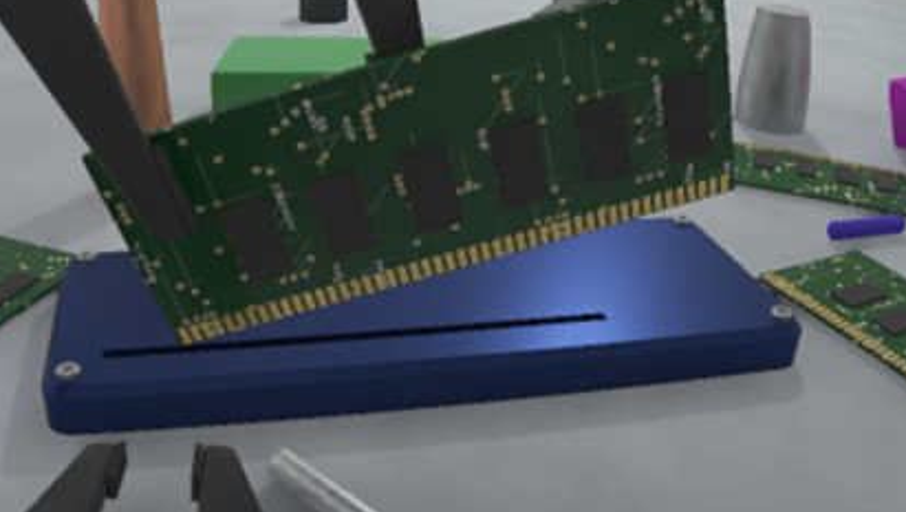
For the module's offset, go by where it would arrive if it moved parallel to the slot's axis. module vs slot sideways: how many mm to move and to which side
16.2 mm, left

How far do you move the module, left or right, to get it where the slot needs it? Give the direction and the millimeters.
16.2 mm left

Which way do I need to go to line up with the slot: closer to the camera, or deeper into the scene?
Deeper into the scene.

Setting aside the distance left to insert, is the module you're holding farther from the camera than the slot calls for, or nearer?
Nearer

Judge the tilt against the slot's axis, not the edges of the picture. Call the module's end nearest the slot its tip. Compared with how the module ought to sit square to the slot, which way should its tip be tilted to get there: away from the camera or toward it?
Toward it

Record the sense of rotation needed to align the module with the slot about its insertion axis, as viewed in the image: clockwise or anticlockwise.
anticlockwise

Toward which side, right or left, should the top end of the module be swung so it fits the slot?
right

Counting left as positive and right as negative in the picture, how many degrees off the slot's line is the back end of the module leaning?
15°

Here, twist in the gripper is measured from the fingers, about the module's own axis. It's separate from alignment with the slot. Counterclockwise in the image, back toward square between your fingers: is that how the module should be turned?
Yes

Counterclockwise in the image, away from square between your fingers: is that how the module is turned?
No

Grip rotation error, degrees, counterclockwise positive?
-12°
